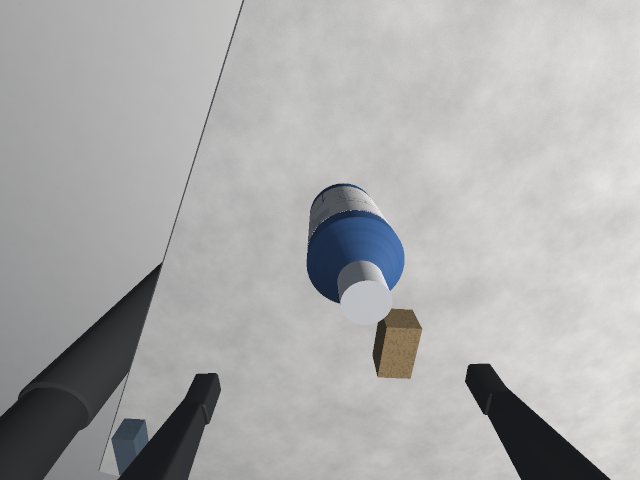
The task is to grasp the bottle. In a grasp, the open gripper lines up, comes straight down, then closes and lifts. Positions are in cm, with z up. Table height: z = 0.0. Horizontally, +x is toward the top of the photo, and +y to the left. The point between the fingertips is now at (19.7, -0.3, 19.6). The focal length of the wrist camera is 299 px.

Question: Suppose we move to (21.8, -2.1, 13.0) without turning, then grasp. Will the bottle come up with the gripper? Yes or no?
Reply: Yes

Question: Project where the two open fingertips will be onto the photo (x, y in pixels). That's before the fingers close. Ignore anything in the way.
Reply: (276, 268) and (450, 262)

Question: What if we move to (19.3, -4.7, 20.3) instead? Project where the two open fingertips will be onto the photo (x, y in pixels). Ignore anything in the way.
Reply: (321, 399) and (574, 390)

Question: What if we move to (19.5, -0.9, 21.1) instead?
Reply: (224, 413) and (497, 404)
